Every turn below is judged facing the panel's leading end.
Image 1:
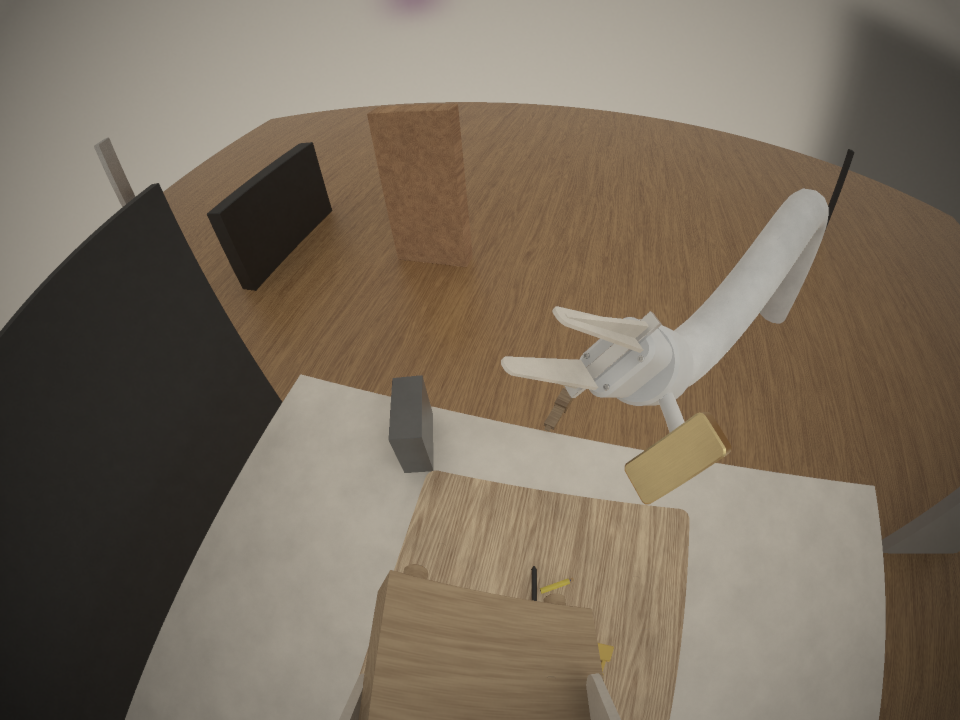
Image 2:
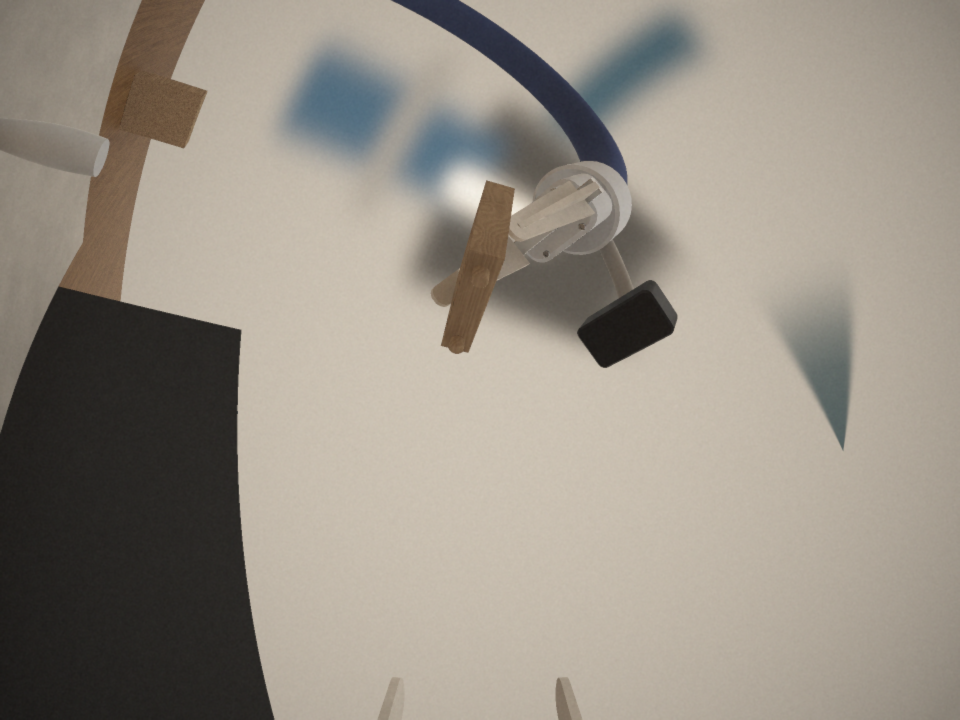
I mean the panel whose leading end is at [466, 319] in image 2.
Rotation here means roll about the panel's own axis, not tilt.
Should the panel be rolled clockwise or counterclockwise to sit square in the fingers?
Clockwise
